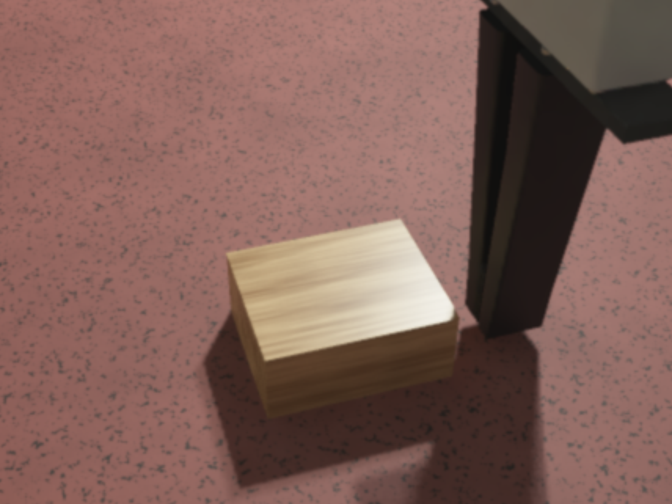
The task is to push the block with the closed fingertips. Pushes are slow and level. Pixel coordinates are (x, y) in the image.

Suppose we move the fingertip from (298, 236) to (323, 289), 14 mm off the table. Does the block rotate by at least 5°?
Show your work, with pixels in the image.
In the image, it goes mostly down.
The center of mass is at (337, 313).
The push's line passes through the center of mass.
Pushing down, through the center of mass, slides it with almost no turn.
Answer: No
